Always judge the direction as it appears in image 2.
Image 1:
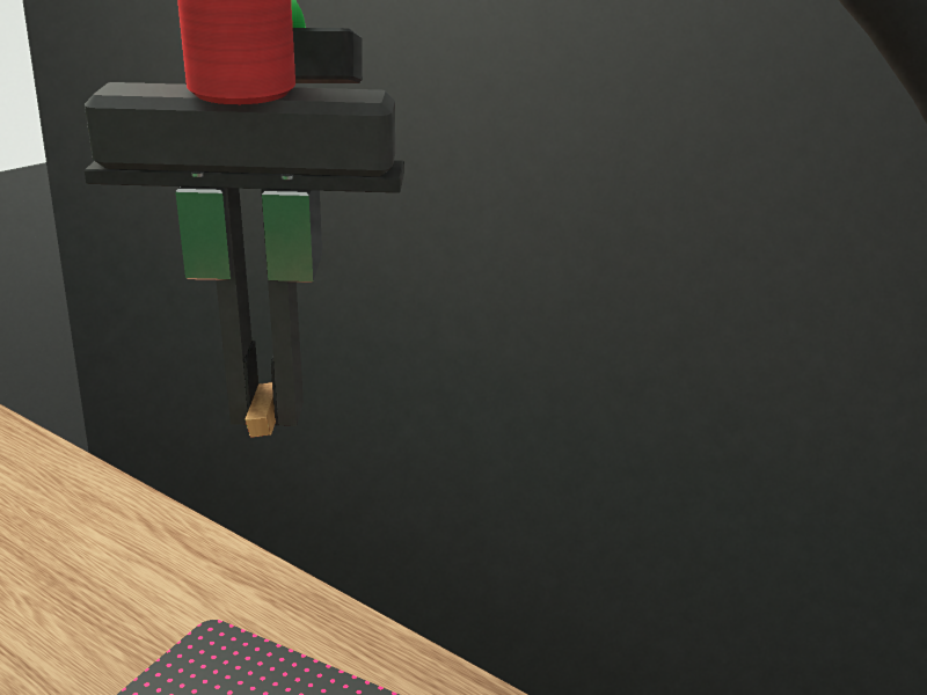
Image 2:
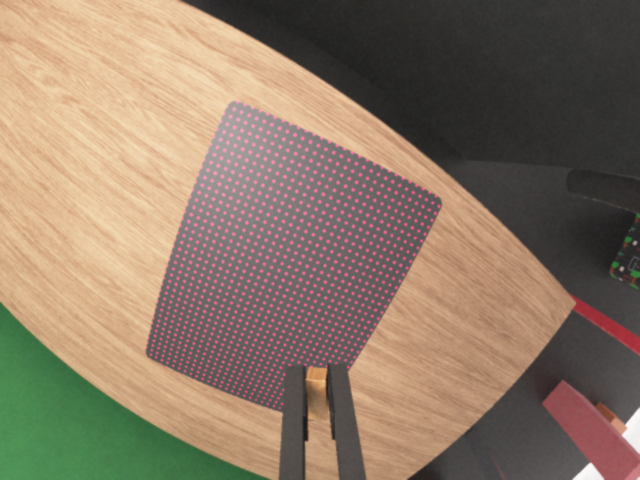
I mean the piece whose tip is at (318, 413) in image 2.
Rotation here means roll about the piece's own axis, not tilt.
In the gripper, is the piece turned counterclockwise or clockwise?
Clockwise
